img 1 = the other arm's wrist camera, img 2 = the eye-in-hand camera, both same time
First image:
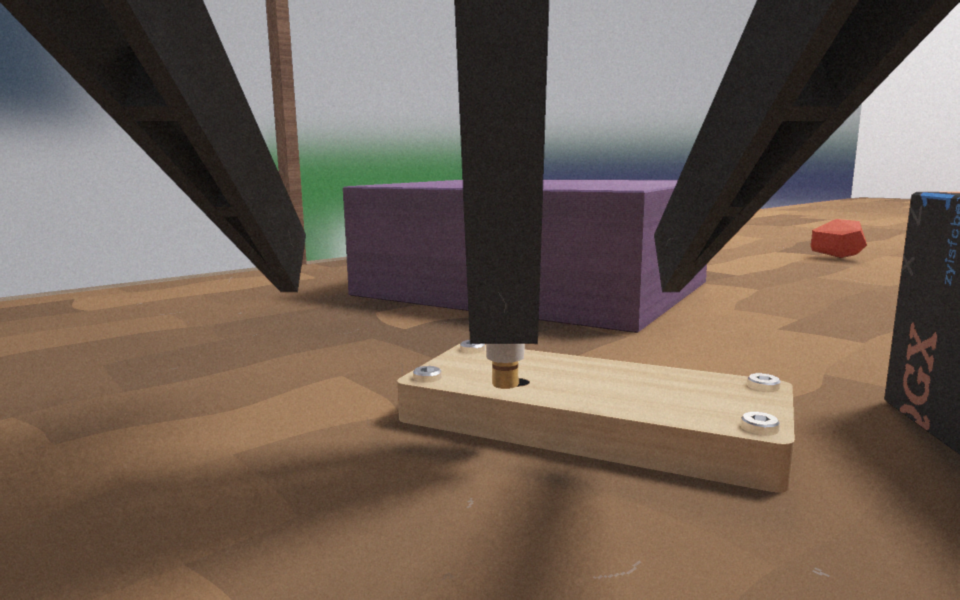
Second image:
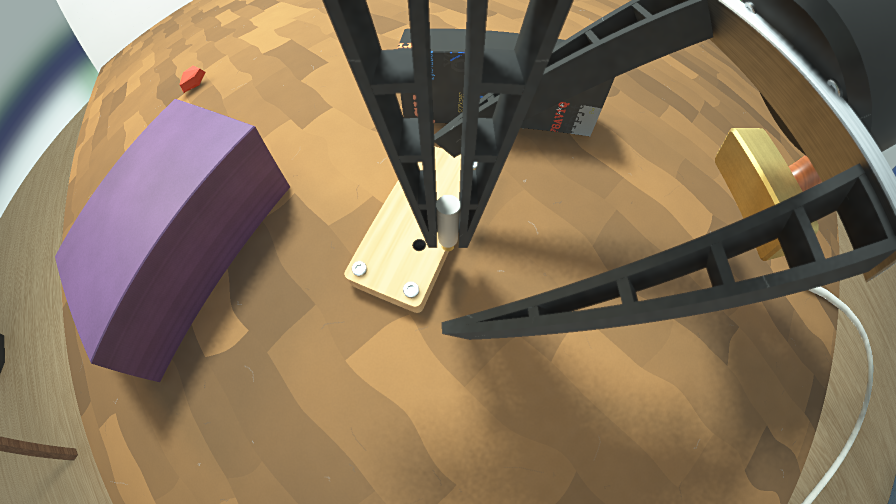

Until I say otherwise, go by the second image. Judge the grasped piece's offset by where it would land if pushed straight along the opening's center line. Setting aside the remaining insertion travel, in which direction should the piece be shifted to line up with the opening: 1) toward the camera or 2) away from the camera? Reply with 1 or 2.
2
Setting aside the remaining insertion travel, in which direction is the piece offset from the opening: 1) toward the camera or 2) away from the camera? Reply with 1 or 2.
1
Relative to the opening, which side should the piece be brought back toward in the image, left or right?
Left
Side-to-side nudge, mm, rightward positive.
-11.5 mm
